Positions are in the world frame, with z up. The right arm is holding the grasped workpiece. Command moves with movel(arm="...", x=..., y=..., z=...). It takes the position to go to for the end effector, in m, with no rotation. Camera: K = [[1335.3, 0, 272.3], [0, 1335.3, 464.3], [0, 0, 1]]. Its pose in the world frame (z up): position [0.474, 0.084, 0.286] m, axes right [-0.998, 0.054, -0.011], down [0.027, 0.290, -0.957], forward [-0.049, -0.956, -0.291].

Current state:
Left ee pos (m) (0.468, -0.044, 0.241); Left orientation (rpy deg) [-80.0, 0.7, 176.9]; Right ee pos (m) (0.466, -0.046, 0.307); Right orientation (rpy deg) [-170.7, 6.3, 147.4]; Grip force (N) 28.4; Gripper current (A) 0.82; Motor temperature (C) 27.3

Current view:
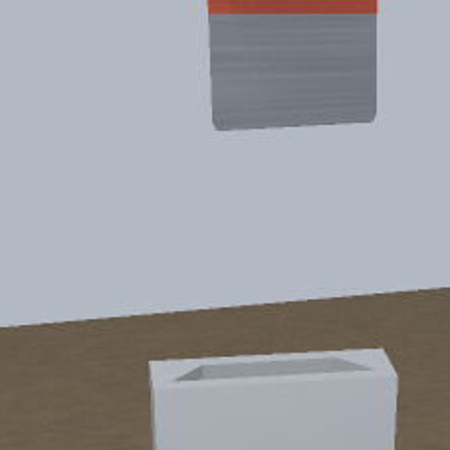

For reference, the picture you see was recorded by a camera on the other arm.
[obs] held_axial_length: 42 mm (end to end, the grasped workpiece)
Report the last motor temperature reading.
27.3 C
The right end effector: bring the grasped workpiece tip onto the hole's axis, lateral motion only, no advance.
movel(arm="right", x=0.468, y=-0.039, z=0.306)
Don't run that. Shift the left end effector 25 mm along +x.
movel(arm="left", x=0.493, y=-0.044, z=0.241)
